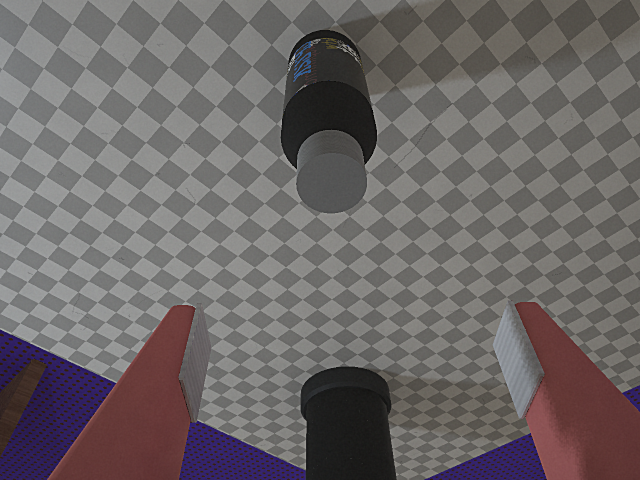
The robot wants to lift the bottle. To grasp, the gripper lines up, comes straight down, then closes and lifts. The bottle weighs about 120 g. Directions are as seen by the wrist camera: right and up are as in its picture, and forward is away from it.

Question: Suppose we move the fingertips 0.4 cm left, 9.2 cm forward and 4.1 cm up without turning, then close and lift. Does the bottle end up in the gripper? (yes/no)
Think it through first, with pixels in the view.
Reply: Open fingertips: [246, 197] and [416, 196]
Their height above the table: 11.1 cm
Way in: clear.
The fingers overlap it by 1.8 cm from their tips.
They meet a corner or a slope.
That's too steep for friction to hold.
Answer: no

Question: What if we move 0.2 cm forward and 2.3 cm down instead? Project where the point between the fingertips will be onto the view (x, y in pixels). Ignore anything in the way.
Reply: [353, 411]

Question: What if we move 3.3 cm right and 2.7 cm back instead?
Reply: [522, 346]

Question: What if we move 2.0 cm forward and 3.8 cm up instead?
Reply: [349, 184]

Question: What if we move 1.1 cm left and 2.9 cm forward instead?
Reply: [314, 309]
